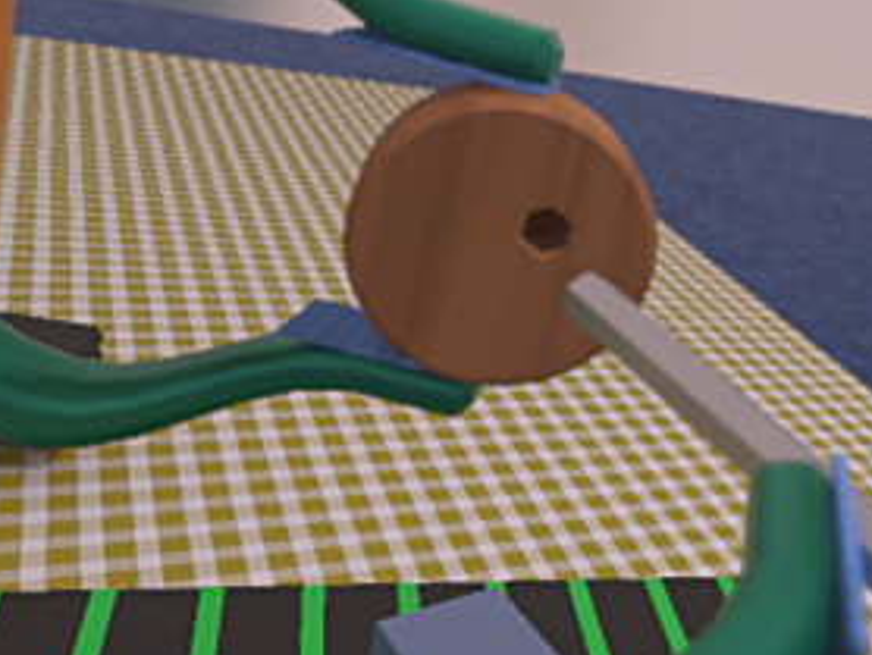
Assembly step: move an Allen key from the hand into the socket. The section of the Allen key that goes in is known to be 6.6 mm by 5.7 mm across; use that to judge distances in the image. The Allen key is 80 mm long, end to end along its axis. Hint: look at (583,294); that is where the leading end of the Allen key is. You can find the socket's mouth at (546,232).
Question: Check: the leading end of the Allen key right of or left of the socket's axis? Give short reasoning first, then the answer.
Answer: Tip at (583,294), socket at (546,232)
Gap along the axis ≈ 24.0 mm
Pushed straight in, it lands at (567,236)
Its miss has a component of 19.3 px right
Scale that way ≈ 7.1 px/mm
Offset = 19.3 / 7.1 = 2.7 mm
So: Right
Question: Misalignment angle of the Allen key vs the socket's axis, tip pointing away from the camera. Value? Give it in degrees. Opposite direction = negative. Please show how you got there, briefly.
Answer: Tip at (583,294)
30 mm back along its center line: (725,417)
If it were straight, that would be at (614,401)
The difference has a component of 58.2 px away from the camera
At about 8.75 px/mm, that's 58.2 / 8.75 = 6.7 mm
Its back end leans asin(6.7 / 30) = 13° that way, so its tip points towards the camera
So: -13
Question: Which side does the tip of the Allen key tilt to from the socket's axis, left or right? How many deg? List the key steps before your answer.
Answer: Tip at (583,294)
30 mm back along its center line: (725,417)
If it were straight, that would be at (614,401)
The difference has a component of 107.7 px right
At about 9.96 px/mm, that's 107.7 / 9.96 = 10.8 mm
Its back end leans asin(10.8 / 30) = 21° that way, so its tip points left
So: 21° left
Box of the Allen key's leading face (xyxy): [562, 271, 605, 316]
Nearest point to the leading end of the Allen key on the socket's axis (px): (559,289)
